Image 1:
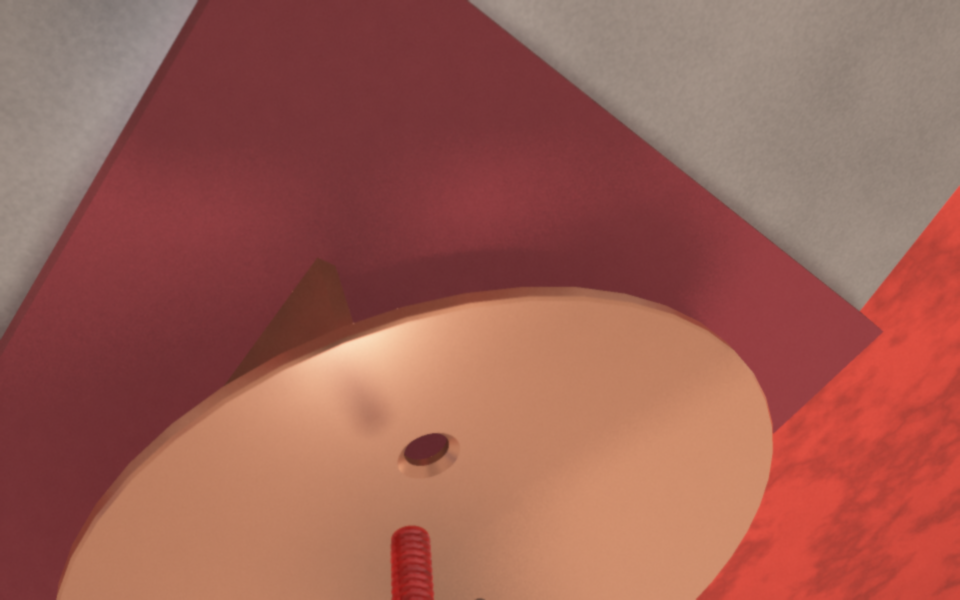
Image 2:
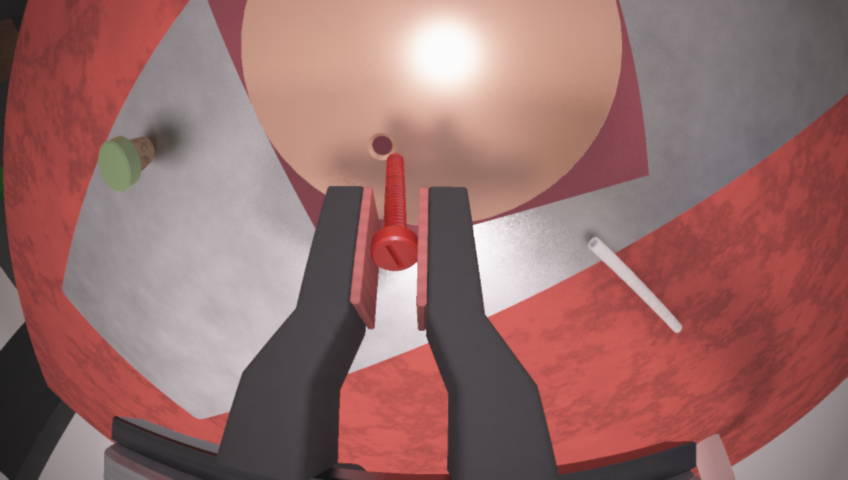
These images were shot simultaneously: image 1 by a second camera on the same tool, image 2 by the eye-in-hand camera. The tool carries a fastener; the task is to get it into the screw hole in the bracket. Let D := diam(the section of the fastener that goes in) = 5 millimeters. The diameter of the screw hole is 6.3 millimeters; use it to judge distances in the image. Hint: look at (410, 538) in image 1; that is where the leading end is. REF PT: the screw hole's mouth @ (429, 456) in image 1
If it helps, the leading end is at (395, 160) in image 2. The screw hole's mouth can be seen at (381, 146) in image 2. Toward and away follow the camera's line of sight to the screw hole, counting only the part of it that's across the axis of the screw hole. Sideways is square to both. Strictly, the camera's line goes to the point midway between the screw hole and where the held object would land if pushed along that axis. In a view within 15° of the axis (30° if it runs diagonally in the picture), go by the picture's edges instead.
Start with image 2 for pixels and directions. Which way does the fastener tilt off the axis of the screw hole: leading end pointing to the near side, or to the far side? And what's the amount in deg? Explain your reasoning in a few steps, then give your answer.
Leading end at (395, 160)
30 mm back along its center line: (395, 233)
If it were straight, that would be at (374, 208)
The difference has a component of 15.6 px to the far side
At about 4.39 px/mm, that's 15.6 / 4.39 = 3.6 mm
Its tail end leans asin(3.6 / 30) = 7° that way, so its leading end points to the near side
Final answer: 7° to the near side
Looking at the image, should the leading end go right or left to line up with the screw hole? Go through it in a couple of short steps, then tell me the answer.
Leading end at (395, 160), screw hole at (381, 146)
Gap along the axis ≈ 10.3 mm
Pushed straight in, it lands at (399, 149)
Its miss has a component of 17.7 px right
Scale that way ≈ 3.31 px/mm
Offset = 17.7 / 3.31 = 5.3 mm
Final answer: Left
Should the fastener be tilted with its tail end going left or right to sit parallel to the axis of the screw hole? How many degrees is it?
12° left
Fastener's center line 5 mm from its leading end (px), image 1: (411, 571)
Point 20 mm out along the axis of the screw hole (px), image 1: (475, 585)
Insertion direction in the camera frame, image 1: [-0.31, -0.58, 0.75]
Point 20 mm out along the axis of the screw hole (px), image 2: (367, 168)
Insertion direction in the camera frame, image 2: [0.06, -0.52, 0.85]
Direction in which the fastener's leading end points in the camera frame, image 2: [-0.06, -0.68, 0.73]
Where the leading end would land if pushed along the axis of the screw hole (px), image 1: (391, 475)
